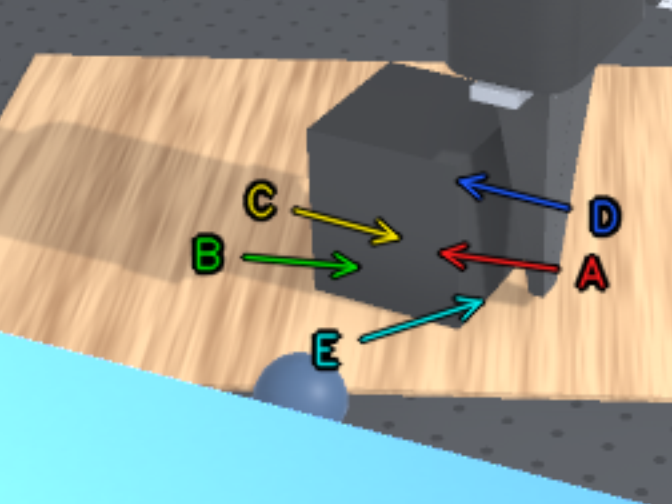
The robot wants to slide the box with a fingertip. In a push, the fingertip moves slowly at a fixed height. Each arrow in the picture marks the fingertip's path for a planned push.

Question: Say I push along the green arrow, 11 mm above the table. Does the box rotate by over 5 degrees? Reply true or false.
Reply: true
